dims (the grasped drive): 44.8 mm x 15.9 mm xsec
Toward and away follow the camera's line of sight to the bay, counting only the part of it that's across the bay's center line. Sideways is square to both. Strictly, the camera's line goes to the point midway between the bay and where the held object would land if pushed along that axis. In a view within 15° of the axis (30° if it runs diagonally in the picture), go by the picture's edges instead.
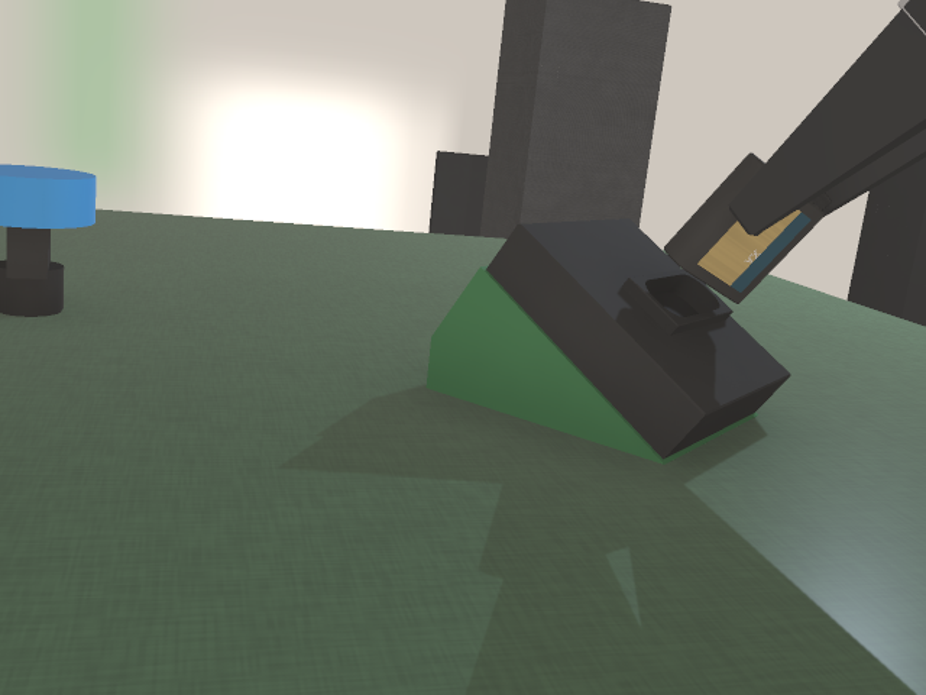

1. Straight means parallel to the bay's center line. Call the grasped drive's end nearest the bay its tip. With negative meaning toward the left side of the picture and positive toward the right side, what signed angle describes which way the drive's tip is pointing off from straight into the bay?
-3°

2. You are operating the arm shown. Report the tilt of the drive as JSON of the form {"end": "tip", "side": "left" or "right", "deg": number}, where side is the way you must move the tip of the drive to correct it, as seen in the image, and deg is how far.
{"end": "tip", "side": "right", "deg": 3}

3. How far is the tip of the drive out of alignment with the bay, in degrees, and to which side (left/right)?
3 degrees, left

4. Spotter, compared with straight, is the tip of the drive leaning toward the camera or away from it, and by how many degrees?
Toward the camera, 10°

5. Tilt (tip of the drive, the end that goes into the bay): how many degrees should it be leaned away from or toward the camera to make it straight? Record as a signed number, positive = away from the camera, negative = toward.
10°
